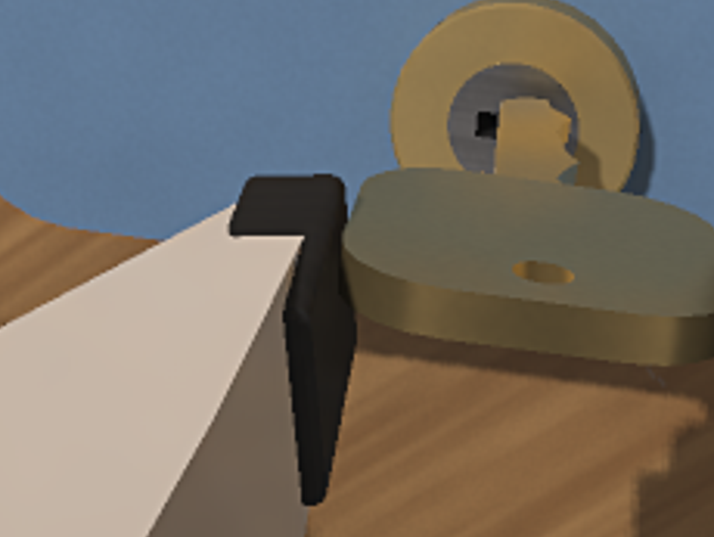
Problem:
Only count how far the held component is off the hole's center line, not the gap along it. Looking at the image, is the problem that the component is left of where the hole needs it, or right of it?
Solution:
It's right of it.
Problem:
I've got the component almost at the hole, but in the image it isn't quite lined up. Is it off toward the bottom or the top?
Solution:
top
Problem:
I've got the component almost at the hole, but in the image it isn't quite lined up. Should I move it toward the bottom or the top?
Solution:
bottom
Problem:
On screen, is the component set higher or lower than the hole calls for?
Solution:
higher
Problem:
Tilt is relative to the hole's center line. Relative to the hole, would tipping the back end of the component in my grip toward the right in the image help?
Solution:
No
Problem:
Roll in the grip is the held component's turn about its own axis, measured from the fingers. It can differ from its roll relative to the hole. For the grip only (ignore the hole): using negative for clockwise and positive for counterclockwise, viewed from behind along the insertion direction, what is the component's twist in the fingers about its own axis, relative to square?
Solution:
-9°
